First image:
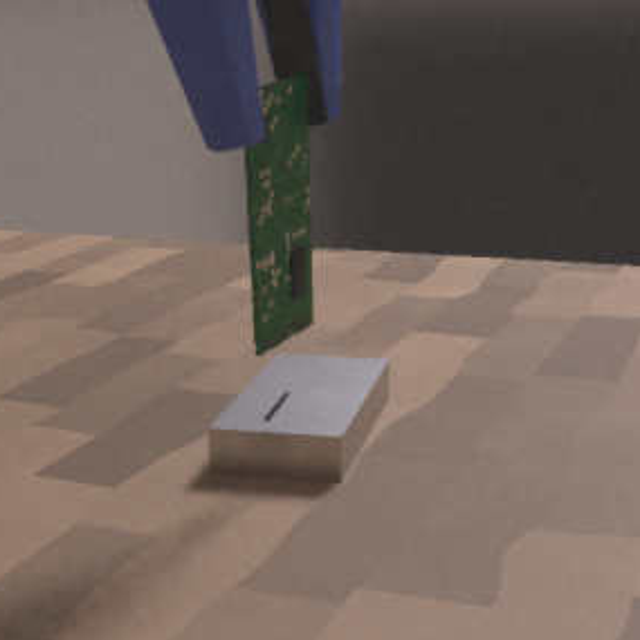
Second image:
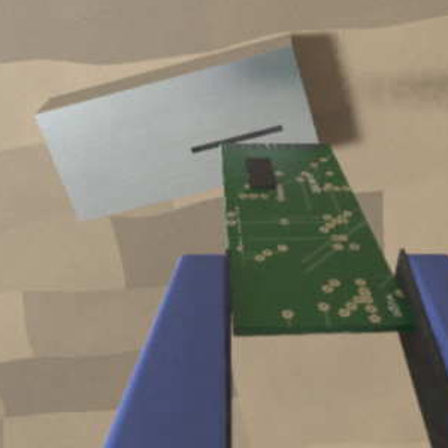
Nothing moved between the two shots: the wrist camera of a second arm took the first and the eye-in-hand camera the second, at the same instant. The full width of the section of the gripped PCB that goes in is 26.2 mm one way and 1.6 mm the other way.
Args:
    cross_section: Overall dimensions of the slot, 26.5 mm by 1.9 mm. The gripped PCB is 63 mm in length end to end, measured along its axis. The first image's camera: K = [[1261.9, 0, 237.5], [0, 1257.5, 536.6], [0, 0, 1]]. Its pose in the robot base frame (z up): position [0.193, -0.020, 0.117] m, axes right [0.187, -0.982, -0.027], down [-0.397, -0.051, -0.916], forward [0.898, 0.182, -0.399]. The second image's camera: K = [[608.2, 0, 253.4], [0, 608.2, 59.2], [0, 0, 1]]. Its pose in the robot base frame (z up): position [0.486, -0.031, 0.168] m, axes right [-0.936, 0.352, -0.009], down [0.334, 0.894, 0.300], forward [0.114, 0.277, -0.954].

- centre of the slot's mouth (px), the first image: (277, 406)
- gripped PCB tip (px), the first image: (285, 339)
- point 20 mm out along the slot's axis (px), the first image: (276, 334)
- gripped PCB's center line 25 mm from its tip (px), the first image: (281, 243)
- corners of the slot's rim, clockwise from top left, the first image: (285, 391), (292, 392), (268, 421), (261, 421)
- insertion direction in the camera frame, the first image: [0.03, 0.92, 0.40]
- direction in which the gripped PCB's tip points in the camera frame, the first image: [0.05, 0.88, 0.48]
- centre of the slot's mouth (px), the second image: (236, 139)
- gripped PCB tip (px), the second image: (274, 146)
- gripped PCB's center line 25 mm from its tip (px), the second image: (289, 197)
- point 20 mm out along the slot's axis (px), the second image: (233, 173)
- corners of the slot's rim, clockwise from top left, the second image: (190, 147), (281, 124), (283, 130), (192, 153)
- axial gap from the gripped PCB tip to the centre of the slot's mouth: 21.8 mm
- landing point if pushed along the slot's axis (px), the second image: (273, 111)
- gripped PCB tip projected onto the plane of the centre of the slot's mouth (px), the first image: (286, 420)
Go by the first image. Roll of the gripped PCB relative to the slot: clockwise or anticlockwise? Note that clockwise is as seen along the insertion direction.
clockwise
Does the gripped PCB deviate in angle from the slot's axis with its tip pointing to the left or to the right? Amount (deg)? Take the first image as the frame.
1° right
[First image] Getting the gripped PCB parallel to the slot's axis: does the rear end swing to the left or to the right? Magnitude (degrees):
1° right
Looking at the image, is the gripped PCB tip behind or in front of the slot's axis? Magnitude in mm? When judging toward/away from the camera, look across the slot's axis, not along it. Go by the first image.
12.9 mm in front
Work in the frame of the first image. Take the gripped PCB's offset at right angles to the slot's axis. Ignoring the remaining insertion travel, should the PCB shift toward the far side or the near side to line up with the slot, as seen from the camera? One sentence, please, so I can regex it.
It should shift toward the far side.
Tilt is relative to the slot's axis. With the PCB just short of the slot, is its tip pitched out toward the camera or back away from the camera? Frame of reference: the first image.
Back away from the camera
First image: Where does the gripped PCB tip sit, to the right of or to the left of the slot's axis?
right
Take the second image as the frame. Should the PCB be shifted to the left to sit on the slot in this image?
Yes
